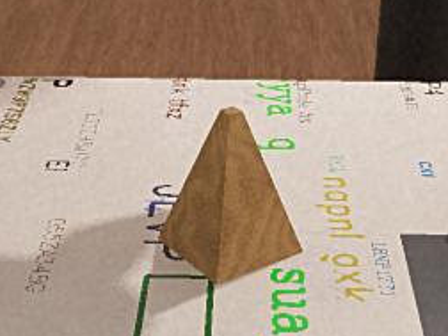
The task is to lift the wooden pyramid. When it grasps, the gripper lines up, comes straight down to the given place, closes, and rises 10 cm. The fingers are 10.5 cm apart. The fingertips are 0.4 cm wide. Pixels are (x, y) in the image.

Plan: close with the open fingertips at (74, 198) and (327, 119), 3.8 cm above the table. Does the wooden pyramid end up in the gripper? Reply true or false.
true
